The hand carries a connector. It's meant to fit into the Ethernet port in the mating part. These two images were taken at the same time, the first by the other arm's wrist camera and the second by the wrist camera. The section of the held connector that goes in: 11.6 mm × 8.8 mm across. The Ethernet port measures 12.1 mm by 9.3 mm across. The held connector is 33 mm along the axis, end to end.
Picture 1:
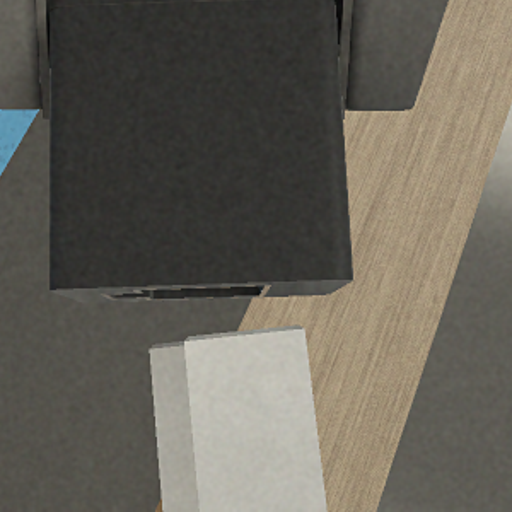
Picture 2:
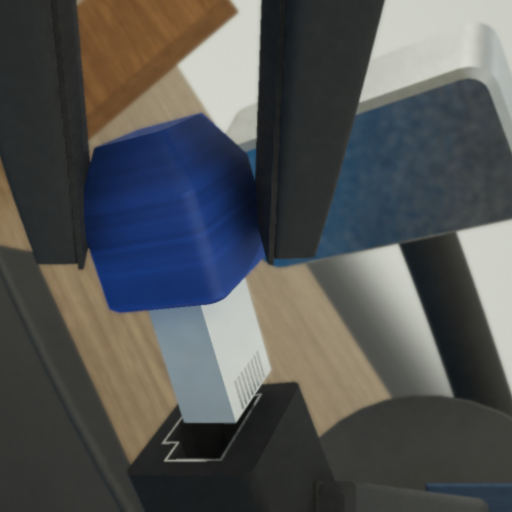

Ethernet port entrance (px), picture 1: (204, 292)
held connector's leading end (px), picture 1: (245, 337)
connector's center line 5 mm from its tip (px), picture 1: (254, 425)
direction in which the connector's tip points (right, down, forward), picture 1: [-0.10, -0.95, 0.31]
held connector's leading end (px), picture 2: (229, 396)
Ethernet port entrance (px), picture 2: (214, 426)
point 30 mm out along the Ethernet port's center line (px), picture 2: (118, 195)
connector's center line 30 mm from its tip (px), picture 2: (156, 153)
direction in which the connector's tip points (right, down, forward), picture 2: [0.29, 0.93, 0.21]
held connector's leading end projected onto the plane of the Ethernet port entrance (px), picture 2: (237, 416)
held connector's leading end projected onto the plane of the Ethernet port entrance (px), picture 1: (243, 289)
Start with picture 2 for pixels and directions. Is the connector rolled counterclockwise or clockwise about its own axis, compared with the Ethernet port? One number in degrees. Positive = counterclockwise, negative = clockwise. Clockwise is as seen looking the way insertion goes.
1.3
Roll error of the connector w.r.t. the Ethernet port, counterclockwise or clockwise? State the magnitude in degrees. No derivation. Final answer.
counterclockwise, 1.3°
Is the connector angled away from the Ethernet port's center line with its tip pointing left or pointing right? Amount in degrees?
left, 5.0°
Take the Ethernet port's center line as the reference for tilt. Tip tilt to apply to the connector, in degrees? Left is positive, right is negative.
-5.0°
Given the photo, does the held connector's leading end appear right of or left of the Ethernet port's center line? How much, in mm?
right, 3.0 mm
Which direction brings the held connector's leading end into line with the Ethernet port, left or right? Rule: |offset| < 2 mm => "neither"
left
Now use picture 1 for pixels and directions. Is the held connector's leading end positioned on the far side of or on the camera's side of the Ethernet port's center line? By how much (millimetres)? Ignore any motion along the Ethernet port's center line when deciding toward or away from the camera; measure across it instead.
camera's side, 1.8 mm
